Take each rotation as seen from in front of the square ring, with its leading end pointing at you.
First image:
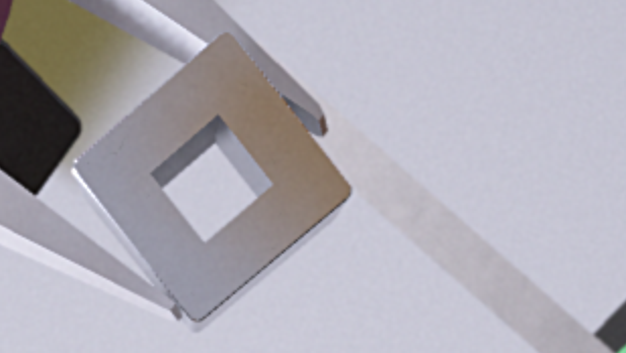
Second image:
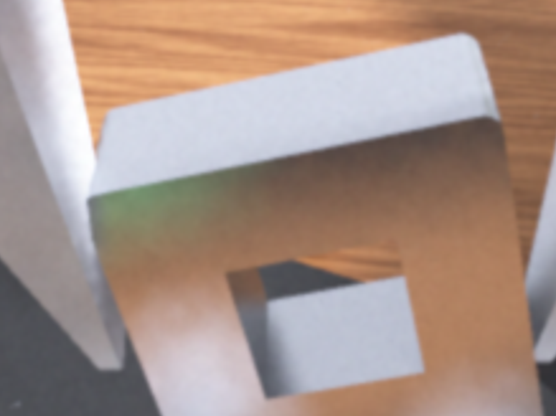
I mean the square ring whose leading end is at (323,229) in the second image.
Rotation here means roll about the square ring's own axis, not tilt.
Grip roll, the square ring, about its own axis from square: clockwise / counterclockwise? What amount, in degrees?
Clockwise, 12°

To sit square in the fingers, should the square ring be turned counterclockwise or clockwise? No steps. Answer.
Counterclockwise
